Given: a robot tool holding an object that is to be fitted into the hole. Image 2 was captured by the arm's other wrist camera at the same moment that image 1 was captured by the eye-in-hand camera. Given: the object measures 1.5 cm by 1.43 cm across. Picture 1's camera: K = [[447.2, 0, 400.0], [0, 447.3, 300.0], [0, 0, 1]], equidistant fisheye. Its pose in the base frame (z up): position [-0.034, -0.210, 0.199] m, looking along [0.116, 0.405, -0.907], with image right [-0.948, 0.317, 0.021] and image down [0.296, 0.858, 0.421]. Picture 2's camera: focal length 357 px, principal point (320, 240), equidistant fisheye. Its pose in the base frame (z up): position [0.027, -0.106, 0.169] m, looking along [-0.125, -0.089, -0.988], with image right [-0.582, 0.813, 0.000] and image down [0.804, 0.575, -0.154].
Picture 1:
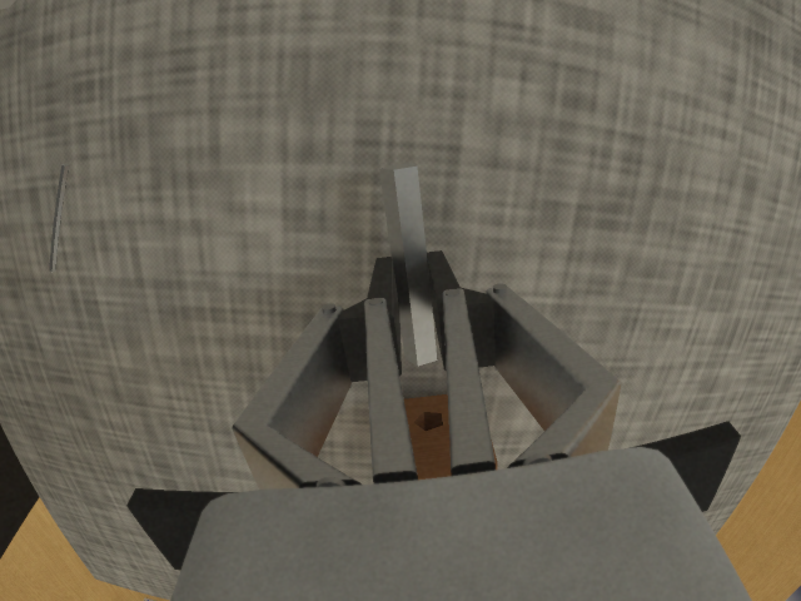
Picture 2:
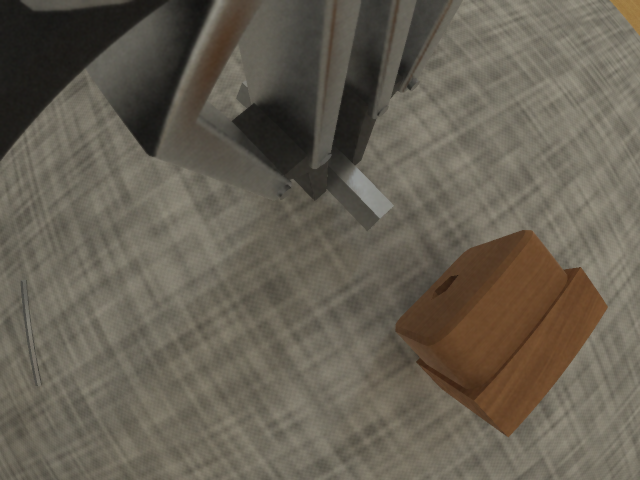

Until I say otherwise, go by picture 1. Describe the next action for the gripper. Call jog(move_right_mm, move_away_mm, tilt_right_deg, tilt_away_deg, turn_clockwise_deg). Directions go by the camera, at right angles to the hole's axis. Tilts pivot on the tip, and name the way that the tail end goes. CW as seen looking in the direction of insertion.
jog(0.0, 0.0, 0, 0, 0)
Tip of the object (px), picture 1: (422, 356)
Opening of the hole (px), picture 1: (429, 420)
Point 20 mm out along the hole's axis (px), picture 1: (425, 389)
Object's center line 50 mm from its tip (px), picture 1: (410, 252)
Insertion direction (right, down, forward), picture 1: [0.12, 0.90, 0.42]
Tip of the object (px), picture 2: (381, 218)
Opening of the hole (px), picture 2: (444, 286)
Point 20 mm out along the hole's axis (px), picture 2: (411, 251)
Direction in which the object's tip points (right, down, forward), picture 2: [0.68, 0.73, -0.11]
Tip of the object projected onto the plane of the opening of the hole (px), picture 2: (444, 286)
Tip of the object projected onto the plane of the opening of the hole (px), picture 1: (429, 420)
